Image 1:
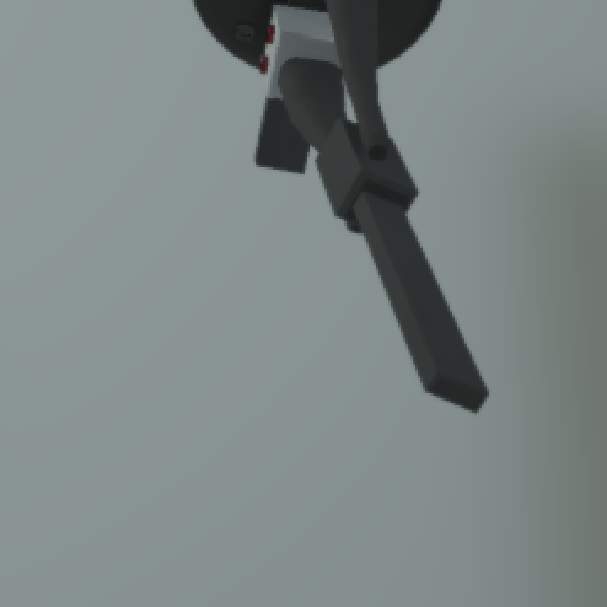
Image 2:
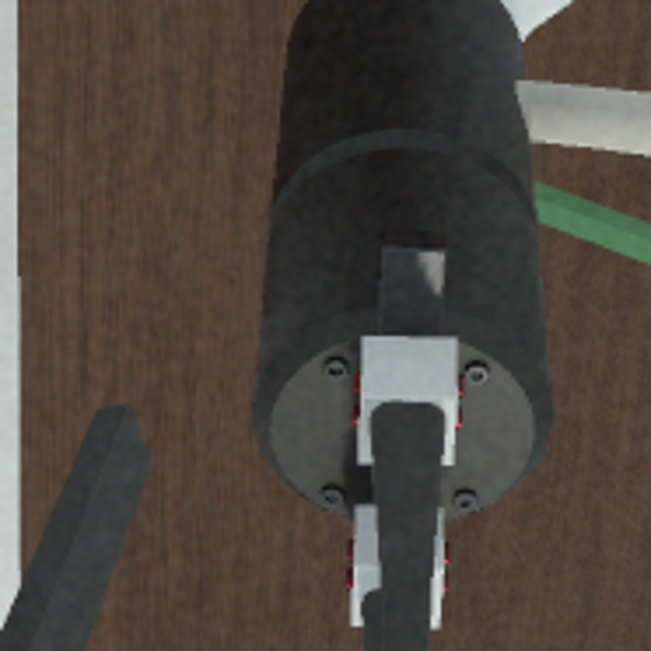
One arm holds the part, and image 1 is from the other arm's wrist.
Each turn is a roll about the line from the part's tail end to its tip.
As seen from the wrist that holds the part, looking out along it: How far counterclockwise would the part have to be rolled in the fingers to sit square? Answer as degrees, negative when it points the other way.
-16
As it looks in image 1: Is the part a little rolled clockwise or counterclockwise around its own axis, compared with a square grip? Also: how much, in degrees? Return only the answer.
clockwise, 16 degrees
